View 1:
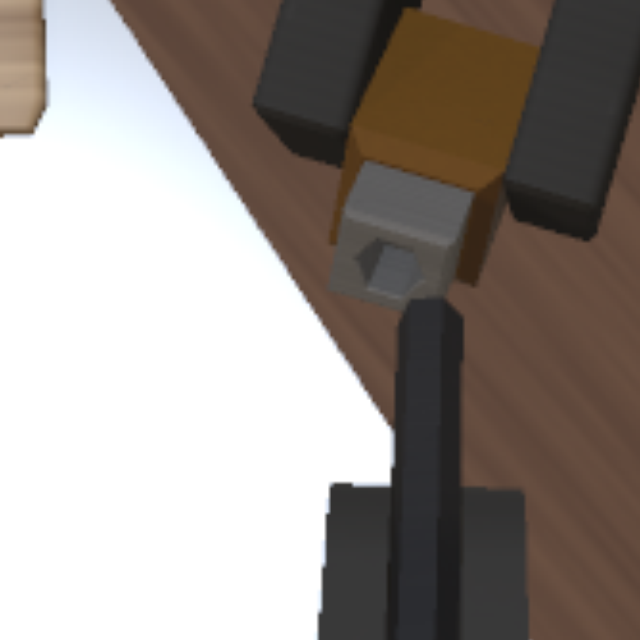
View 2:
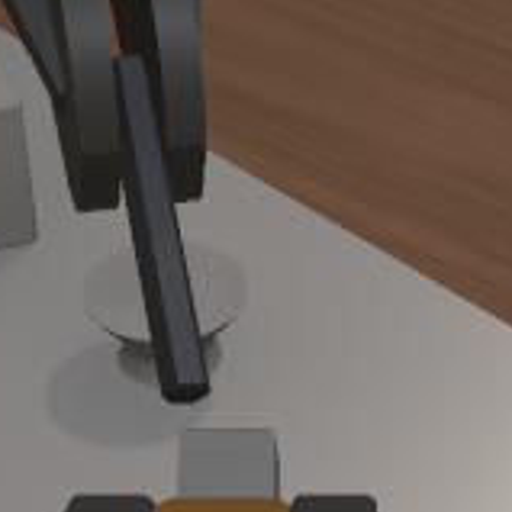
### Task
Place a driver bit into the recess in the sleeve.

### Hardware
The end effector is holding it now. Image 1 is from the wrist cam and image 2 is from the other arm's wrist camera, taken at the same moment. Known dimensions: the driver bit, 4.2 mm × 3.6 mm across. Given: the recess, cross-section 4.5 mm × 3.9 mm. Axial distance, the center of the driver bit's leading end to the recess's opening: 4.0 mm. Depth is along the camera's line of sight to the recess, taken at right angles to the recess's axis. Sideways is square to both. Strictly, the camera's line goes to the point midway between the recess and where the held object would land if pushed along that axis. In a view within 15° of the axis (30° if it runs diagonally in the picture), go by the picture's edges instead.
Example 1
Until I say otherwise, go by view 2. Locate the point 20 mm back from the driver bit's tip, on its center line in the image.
[145, 178]
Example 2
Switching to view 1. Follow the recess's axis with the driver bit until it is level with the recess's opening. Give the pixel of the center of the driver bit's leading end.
[444, 281]
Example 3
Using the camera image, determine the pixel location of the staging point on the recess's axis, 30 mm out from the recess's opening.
[262, 573]
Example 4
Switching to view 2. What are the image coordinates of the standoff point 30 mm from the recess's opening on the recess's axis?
[242, 115]
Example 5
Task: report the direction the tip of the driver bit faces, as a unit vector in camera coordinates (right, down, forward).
[0.21, 0.93, -0.31]
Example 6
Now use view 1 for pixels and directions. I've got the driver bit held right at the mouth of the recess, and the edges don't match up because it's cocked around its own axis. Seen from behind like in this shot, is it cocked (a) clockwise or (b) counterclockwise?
b
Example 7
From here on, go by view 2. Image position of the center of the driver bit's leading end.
[186, 395]
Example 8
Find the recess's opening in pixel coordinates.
[231, 444]
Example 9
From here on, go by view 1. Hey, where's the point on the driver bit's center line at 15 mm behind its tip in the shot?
[426, 474]
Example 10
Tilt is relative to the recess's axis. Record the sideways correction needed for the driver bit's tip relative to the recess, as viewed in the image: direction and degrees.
Right, 11.6°
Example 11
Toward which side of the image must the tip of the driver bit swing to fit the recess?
Right
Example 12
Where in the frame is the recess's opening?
[389, 269]
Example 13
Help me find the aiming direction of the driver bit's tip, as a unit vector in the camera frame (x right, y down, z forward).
[-0.04, -0.69, 0.73]
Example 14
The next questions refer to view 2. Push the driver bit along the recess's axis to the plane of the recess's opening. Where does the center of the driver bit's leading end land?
[184, 442]
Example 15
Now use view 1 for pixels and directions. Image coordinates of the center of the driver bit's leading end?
[430, 318]
